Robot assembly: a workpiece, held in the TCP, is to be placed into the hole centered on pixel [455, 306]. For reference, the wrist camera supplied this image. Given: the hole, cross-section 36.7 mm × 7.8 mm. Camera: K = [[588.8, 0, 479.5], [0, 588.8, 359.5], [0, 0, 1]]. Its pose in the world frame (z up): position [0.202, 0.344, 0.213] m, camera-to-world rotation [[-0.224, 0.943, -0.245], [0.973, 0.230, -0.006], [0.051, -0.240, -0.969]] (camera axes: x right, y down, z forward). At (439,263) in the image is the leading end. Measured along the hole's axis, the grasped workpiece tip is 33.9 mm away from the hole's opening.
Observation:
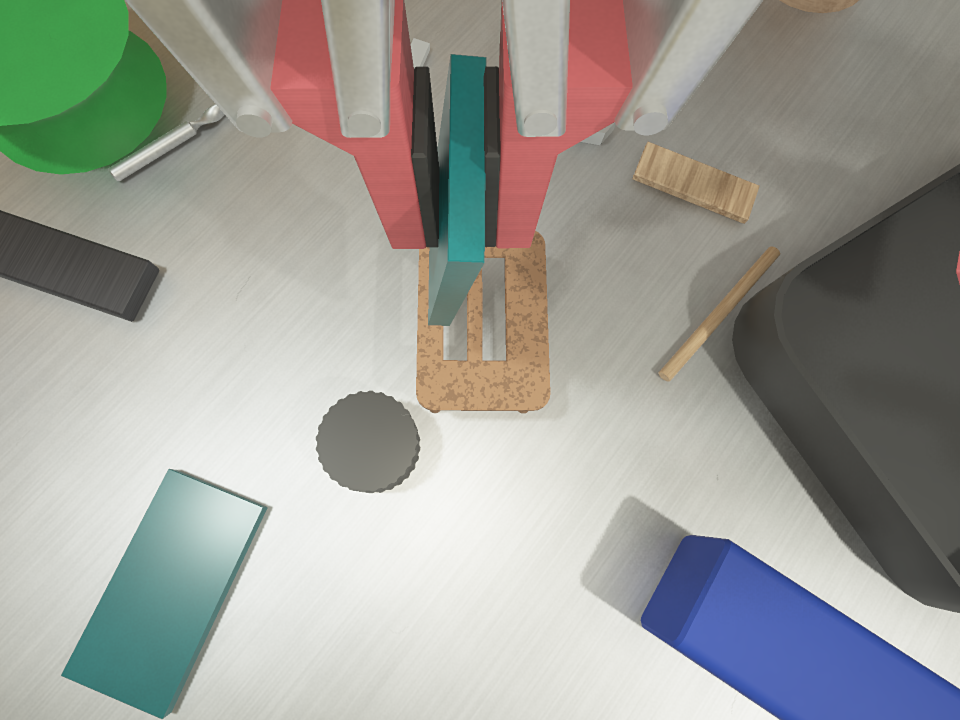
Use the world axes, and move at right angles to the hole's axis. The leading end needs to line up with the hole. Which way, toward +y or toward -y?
+y
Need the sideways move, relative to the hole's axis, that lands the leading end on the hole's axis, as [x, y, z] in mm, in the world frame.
[-0.3, 4.8, 0.0]
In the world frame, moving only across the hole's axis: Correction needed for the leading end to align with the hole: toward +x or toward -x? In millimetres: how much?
0 mm
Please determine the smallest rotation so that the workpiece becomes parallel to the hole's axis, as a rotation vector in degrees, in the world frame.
[7, -7, 0]
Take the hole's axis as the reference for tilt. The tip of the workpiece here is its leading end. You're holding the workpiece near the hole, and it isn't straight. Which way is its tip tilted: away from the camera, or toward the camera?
away
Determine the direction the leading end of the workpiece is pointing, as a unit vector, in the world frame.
[-0.12, -0.11, -0.99]
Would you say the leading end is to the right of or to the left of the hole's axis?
left
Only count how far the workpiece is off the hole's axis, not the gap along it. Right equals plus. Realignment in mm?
5 mm
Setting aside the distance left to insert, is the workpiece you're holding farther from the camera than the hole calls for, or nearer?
Farther
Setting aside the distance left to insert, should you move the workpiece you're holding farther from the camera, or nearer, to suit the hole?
Nearer
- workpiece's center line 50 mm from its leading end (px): (456,197)
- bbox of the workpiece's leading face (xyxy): [427, 201, 451, 326]
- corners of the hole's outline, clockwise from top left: (444,255), (467,255), (467,359), (443,359)
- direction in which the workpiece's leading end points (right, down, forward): [-0.13, 0.09, 0.99]
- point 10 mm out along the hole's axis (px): (455,296)
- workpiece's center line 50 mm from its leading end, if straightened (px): (435,160)
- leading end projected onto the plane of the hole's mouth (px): (441,304)
